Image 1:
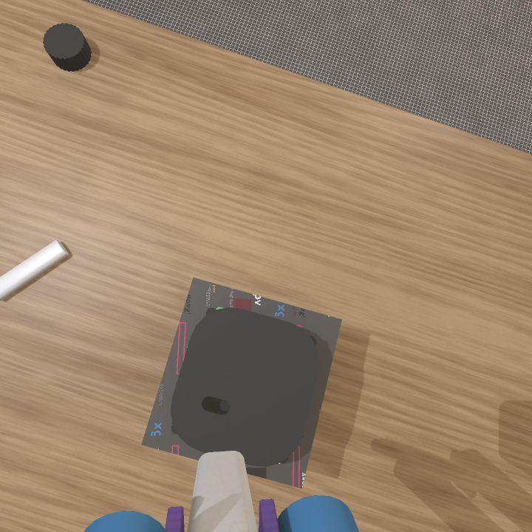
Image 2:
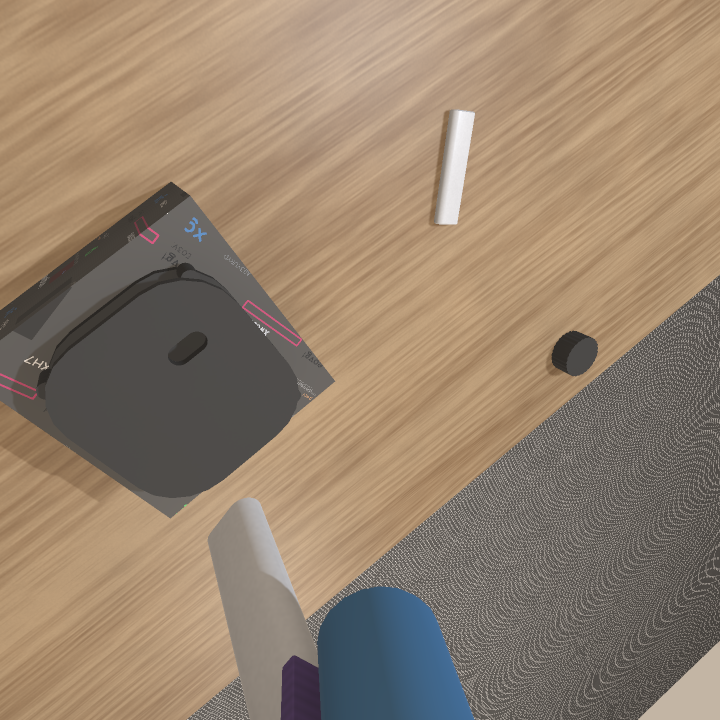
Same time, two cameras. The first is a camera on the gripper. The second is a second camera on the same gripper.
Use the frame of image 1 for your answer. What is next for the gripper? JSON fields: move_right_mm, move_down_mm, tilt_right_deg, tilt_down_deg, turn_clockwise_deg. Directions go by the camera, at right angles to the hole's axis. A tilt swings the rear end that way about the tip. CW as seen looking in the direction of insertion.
{"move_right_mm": -5.3, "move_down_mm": 0.5, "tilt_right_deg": -3, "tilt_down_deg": 1, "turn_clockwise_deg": 17}
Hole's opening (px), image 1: (215, 405)
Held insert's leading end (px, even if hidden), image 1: (221, 462)
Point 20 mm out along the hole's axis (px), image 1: (212, 417)
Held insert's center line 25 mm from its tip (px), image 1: (221, 514)
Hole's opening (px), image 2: (187, 348)
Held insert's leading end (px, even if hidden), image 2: (233, 521)
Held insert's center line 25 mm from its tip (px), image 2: (277, 661)
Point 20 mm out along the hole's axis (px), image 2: (201, 379)
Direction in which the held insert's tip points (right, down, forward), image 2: [-0.41, -0.44, 0.80]
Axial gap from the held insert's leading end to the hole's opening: 65 mm
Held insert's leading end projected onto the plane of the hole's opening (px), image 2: (178, 364)
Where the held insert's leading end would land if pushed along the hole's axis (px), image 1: (228, 404)
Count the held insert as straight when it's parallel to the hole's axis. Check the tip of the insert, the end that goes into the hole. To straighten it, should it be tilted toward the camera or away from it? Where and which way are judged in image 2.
Away from it
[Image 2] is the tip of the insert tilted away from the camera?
no
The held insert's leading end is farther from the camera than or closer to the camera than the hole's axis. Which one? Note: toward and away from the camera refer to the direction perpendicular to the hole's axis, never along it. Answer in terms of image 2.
Farther
